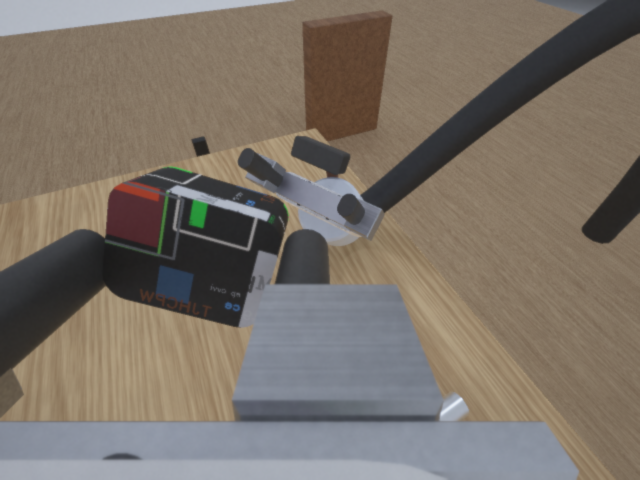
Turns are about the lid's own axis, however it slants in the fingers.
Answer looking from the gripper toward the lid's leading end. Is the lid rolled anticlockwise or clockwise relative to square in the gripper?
Clockwise

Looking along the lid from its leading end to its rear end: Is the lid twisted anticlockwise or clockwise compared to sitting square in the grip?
Anticlockwise

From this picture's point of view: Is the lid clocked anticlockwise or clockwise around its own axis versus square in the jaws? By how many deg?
Clockwise, 17.3°
